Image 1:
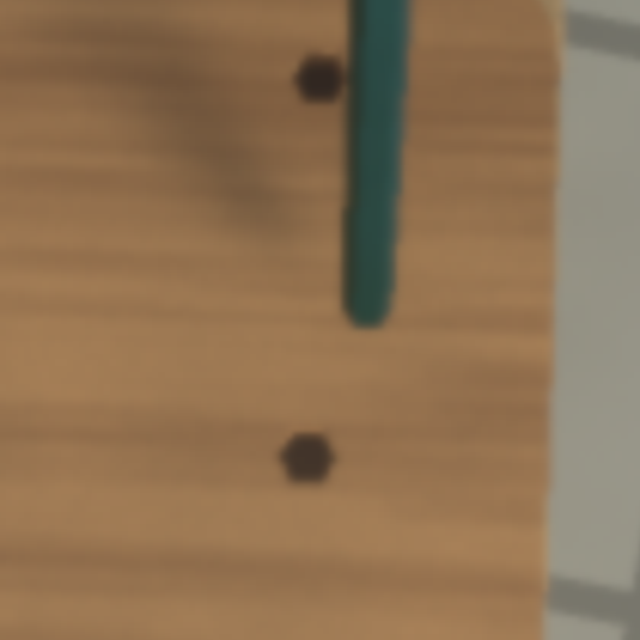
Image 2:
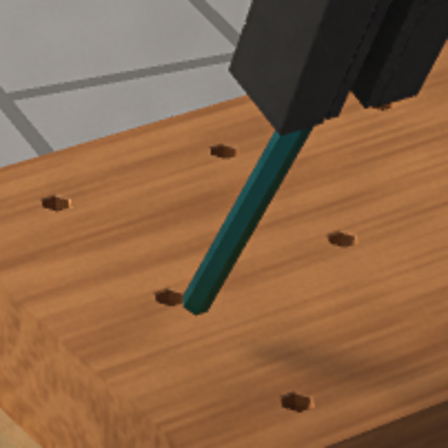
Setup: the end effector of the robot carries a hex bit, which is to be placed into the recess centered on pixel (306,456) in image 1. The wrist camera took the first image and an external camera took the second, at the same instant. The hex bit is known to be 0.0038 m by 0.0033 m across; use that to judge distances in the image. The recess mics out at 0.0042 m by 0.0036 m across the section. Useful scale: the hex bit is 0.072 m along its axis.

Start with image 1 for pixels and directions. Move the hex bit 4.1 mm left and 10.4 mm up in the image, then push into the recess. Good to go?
No. That move goes the wrong way. Swing the hex bit's tail end 25 deg down in the image, pivoting on its tip. Shift the hex bit 4.1 mm left and 10.4 mm down in the image. Then guide it straight in.
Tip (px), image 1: x=366, y=309
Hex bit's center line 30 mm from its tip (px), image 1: x=377, y=68
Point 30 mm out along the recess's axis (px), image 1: x=324, y=444
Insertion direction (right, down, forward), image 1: [-0.03, 0.04, 1.00]
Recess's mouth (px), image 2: x=170, y=296
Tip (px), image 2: x=194, y=304
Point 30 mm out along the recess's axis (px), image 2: x=180, y=97
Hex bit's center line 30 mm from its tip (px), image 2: x=275, y=162
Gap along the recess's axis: 5.9 mm
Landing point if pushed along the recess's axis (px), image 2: x=192, y=343
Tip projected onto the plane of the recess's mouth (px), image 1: x=362, y=315

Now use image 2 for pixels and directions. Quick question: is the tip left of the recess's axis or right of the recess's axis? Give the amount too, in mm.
Right, 3.2 mm

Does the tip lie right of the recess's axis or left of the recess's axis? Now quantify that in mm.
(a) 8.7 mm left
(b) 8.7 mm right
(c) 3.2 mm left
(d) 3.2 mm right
d

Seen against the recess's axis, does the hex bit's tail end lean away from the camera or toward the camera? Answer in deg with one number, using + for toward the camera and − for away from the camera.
19

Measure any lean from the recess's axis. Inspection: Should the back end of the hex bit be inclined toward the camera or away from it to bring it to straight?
The back end should be inclined 19° away from the camera.
